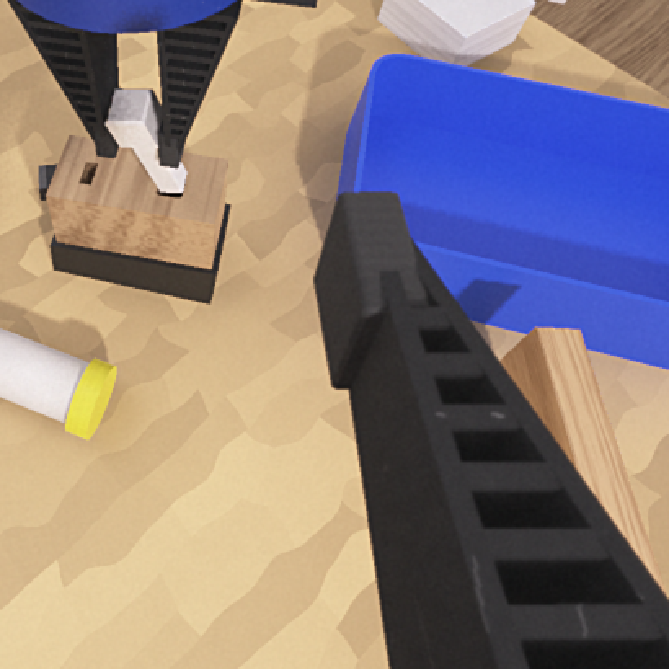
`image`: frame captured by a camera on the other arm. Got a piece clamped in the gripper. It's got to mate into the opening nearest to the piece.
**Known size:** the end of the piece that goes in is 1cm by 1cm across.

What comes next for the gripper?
Tilt the piece's rear end 15 deg right and 10 deg to the far side, pivoting on its tip. Move the piece 0.0008 m left. Then push it straight in.
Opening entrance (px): (171, 186)
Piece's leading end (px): (173, 181)
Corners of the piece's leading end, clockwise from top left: (163, 169), (187, 170), (182, 192), (158, 191)
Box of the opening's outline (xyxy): [155, 174, 186, 199]
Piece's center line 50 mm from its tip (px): (133, 114)
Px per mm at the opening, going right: 2.5
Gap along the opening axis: 0.0031 m
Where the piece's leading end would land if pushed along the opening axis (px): (173, 185)
